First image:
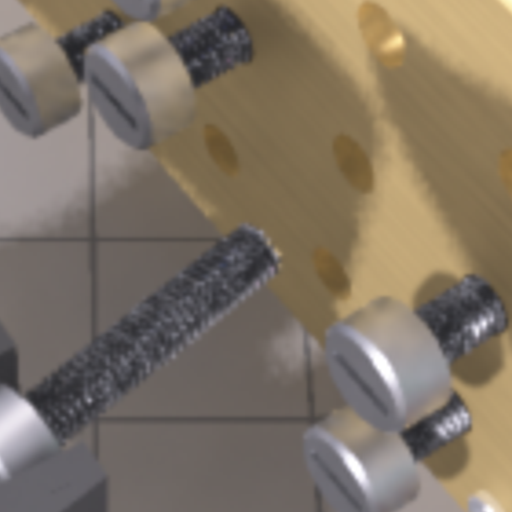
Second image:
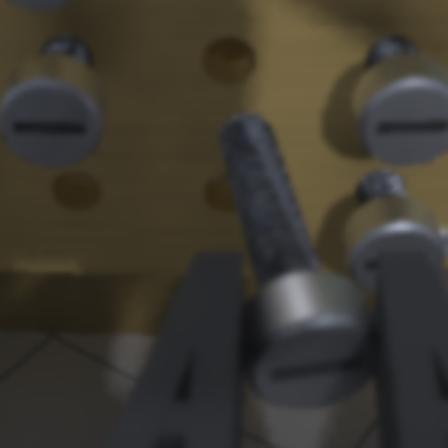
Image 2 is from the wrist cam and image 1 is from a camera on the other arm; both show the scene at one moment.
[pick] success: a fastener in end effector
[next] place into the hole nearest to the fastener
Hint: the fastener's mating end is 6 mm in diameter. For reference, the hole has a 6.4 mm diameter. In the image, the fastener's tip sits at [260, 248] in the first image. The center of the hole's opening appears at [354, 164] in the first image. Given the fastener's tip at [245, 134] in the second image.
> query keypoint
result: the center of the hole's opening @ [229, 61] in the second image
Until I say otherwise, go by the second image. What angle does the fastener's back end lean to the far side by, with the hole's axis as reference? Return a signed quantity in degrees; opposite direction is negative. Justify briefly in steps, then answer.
If it were straight, the fastener would be seen about 34° from end-on
It's seen about 35° from end-on
Its back end leans 35 - 34 = 1° to the far side, so its tip points to the near side
Answer: 1

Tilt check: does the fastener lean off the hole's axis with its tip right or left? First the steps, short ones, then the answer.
Tip at [245, 134]
30 mm back along its center line: [304, 326]
If it were straight, that would be at [256, 327]
The difference has a component of 47.6 px right
At about 11.94 px/mm, that's 47.6 / 11.94 = 4.0 mm
Its back end leans asin(4.0 / 30) = 8° that way, so its tip points left
Answer: left

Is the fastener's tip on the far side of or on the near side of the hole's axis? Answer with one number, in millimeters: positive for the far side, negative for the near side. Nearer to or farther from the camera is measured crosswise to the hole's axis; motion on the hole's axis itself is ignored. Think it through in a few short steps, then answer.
The second image: tip at [245, 134], hole at [229, 61]
The first image: tip at [260, 248], hole at [354, 164]
Let g be the gap along the axis, d the offset away from the second image's camera, and s the offset to the right in the second image
s ≈ 1.5 mm
In the second image it looks 7.9 mm out along the axis: 0.49 g + 0.87 d - 0.01 s = 7.9
In the first image it looks 11.5 mm out along the axis: 0.89 g + 0.39 d - 0.22 s = 11.5
Solving: g = 12.4 mm, d = 2.1 mm
Answer: 2.1
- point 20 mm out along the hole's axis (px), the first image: [185, 262]
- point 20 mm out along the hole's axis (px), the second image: [232, 159]
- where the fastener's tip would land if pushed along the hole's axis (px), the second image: [242, 76]
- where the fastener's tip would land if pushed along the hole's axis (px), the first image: [361, 188]

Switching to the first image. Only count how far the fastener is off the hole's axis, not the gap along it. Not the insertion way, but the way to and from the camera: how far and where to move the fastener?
1.2 mm closer to the camera
